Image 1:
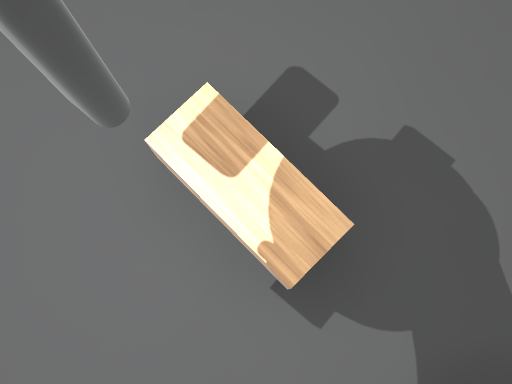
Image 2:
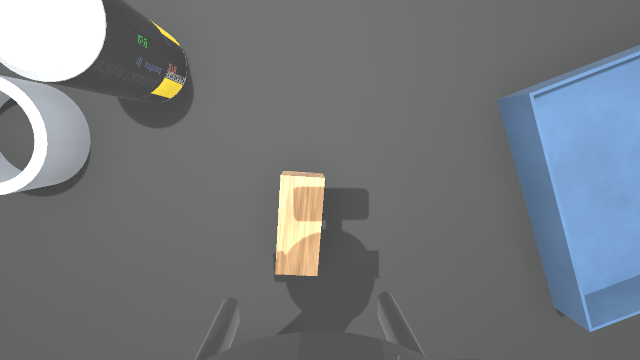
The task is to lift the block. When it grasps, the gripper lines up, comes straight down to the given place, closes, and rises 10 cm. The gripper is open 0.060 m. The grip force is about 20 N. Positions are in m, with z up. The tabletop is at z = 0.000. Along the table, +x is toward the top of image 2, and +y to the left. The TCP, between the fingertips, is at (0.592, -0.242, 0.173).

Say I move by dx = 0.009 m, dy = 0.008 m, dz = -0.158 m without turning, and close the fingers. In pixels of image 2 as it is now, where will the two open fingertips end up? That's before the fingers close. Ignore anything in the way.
(266, 206) and (330, 204)

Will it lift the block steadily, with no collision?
Yes
